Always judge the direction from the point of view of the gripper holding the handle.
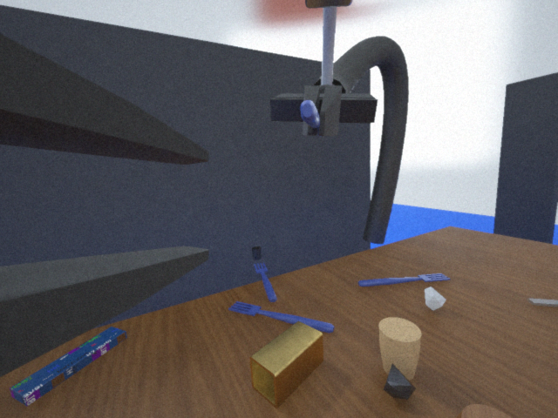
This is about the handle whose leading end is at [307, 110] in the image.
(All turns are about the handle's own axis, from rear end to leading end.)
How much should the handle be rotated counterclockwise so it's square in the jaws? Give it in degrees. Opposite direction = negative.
+12
